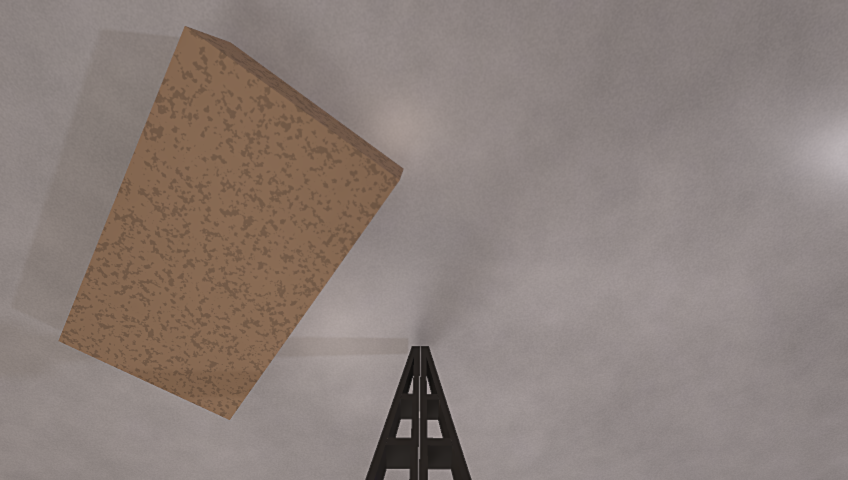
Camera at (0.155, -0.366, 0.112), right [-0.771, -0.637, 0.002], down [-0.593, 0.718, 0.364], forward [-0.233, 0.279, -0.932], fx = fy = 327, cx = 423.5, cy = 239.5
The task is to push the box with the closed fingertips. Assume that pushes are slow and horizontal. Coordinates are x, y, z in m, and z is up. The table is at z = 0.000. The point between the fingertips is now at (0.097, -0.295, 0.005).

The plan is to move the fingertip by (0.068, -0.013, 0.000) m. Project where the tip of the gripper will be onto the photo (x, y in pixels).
(293, 231)

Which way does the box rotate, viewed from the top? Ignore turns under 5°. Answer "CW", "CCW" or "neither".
CCW
